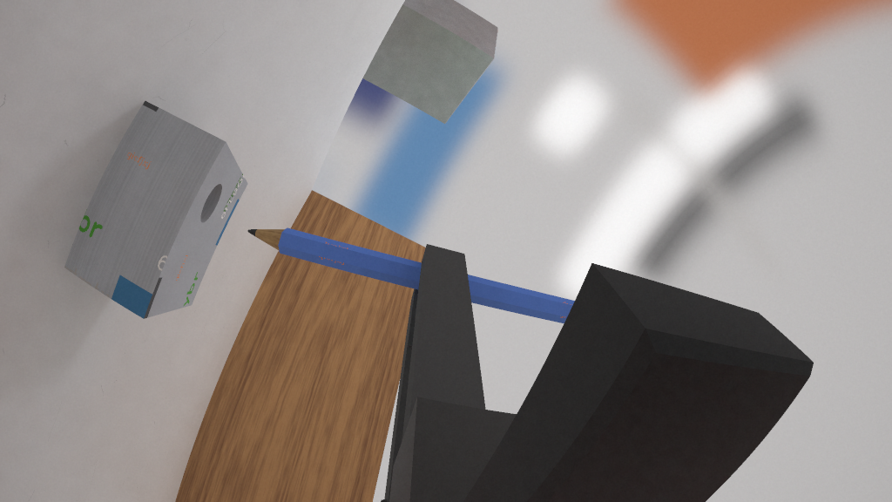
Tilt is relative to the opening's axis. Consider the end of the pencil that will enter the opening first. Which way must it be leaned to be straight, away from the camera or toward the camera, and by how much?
Toward the camera, 13°
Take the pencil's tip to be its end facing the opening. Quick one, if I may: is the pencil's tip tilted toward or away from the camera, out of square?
Away
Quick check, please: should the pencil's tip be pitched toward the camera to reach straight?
Yes
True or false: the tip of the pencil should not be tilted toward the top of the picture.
False
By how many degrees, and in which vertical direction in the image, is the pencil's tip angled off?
10° down
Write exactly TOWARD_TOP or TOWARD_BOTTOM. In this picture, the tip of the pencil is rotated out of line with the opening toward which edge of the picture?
TOWARD_BOTTOM
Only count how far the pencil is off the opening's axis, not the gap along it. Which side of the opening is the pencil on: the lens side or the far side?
the lens side
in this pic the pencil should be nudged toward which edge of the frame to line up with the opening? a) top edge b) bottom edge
a
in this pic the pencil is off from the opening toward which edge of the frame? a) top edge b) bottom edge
b
